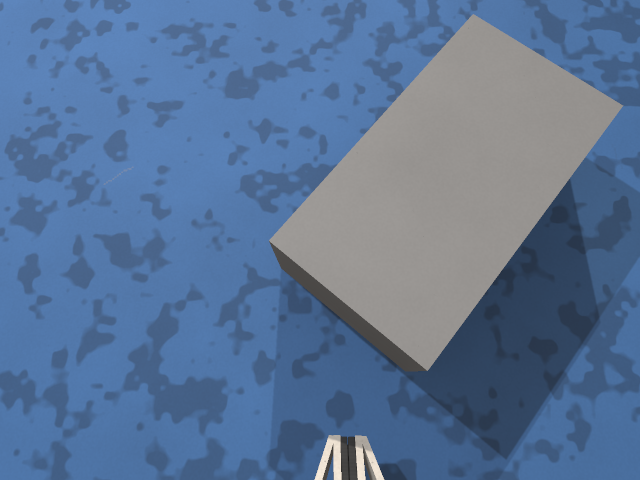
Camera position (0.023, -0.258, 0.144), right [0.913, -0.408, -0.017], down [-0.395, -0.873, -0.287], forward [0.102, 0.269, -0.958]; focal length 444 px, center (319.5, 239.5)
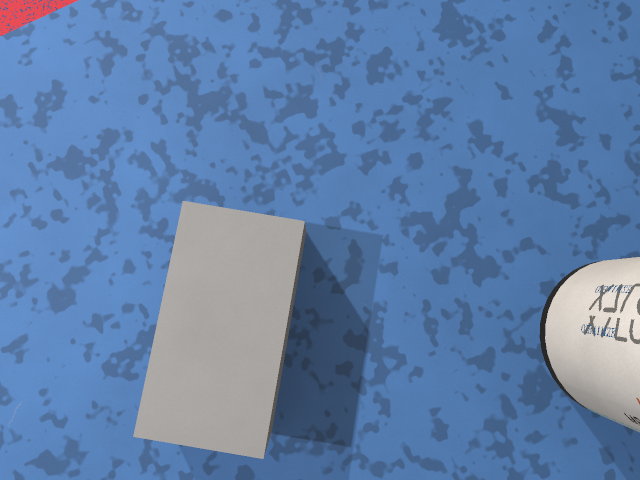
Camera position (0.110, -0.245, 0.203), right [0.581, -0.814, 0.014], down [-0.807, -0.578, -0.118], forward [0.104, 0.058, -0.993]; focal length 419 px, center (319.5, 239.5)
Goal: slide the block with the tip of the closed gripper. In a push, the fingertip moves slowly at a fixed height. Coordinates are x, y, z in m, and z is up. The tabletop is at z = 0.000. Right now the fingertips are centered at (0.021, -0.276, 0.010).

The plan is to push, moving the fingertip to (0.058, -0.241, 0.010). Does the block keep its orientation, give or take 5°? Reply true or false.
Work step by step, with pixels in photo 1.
The push goes from (347, 441) to (408, 274).
In photo 1, it goes mostly up.
The center of mass is at (439, 193). Projected to the push's height, it's at (434, 200).
The push's line passes through the center of mass.
Pushing up, through the center of mass, slides it with almost no turn.
Answer: true
